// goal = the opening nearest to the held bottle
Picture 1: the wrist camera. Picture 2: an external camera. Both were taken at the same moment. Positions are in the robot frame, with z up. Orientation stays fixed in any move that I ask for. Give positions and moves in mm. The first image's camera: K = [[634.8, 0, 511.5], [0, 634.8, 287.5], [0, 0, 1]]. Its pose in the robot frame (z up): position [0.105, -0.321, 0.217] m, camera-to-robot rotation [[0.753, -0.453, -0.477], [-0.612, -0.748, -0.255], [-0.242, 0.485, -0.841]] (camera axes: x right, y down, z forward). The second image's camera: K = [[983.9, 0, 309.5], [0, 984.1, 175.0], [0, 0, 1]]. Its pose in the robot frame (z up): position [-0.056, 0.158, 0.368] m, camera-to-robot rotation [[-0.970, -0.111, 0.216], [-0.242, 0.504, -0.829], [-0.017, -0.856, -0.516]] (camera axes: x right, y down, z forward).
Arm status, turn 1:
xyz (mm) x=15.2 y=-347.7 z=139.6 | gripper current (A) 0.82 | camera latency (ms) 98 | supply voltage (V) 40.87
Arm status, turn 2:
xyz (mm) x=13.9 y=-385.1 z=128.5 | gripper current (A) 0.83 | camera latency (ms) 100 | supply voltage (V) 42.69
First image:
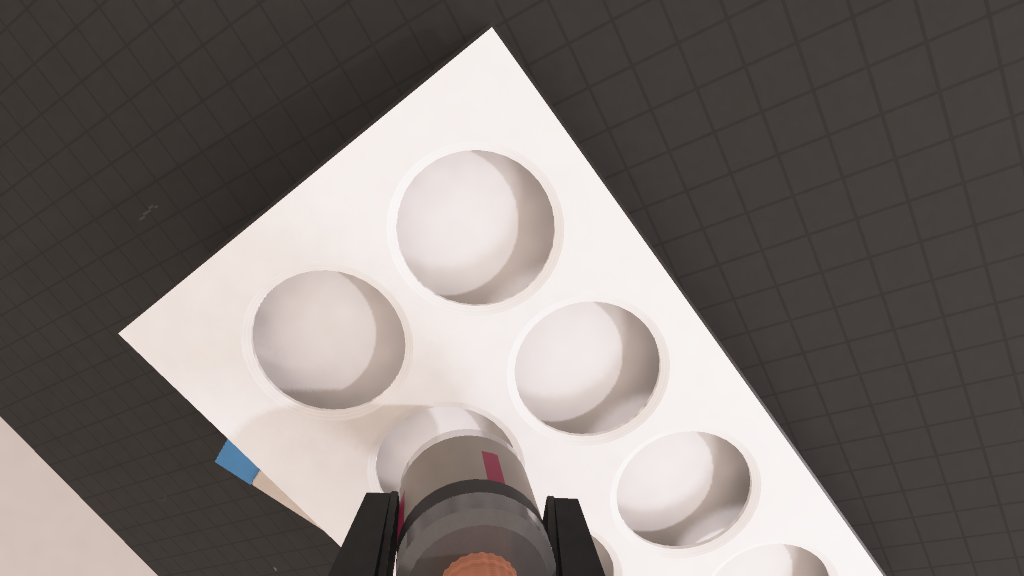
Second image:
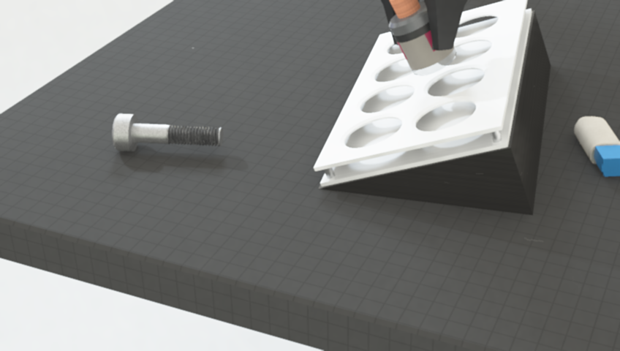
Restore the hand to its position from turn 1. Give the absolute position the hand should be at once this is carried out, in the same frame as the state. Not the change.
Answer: x=15.2 y=-347.7 z=139.6
